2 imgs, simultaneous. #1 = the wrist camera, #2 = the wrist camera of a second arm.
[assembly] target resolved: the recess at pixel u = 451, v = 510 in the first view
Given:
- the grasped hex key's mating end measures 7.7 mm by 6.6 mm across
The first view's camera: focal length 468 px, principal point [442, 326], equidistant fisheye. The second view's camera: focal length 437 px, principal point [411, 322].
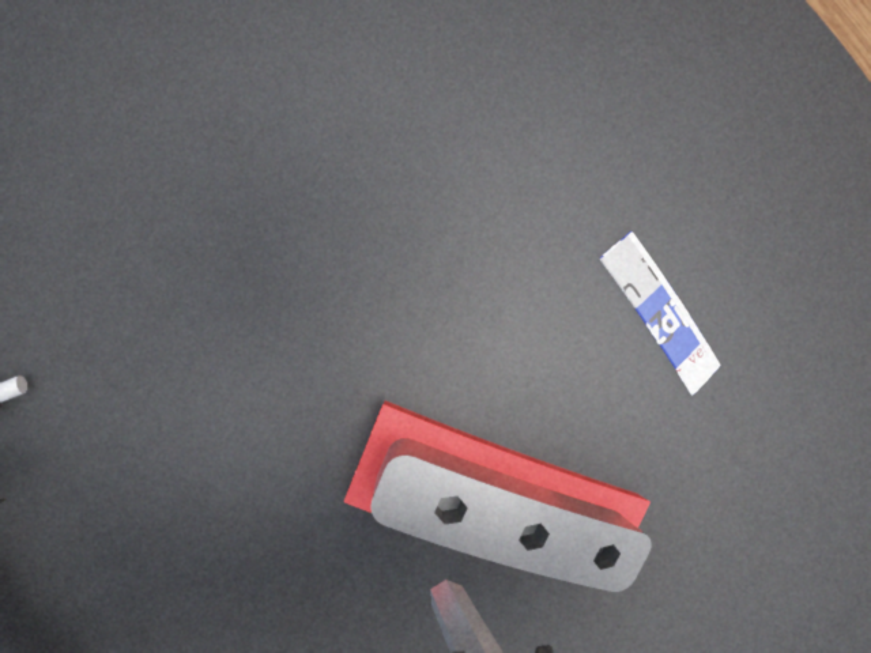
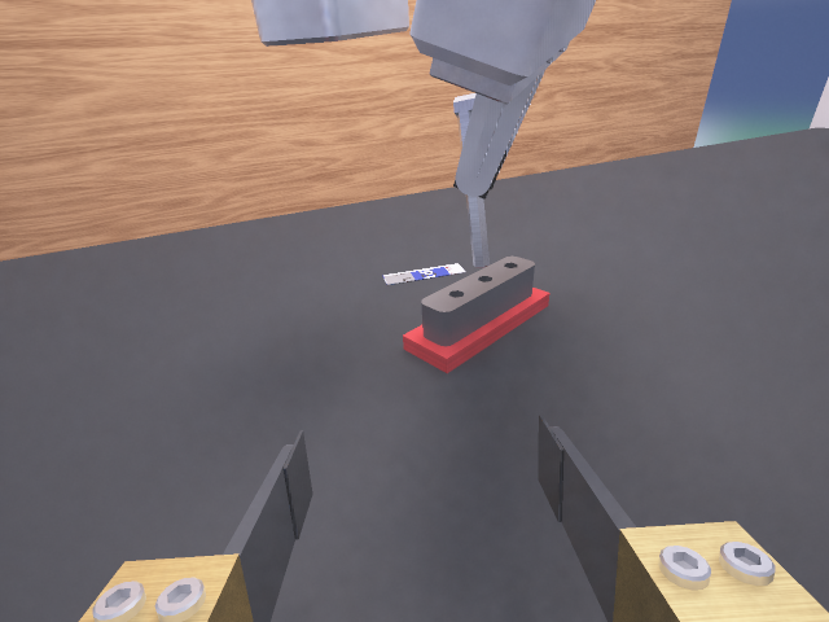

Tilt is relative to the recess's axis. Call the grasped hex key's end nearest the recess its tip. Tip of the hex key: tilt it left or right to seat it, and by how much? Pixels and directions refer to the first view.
Right by 7°
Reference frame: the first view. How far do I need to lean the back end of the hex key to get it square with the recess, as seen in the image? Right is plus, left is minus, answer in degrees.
-7°
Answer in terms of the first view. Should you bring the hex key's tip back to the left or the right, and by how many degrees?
The right, 7°
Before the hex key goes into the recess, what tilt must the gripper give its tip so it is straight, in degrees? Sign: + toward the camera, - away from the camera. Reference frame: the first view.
+8°
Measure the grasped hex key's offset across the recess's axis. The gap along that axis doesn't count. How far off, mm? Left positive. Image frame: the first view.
5 mm
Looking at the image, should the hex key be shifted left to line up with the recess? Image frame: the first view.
No
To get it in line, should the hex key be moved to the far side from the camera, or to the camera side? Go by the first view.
To the camera side, 12 mm.
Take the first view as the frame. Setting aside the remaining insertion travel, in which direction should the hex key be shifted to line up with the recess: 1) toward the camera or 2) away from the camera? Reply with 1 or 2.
1
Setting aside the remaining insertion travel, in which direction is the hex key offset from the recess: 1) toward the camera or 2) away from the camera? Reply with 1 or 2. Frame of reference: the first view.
2
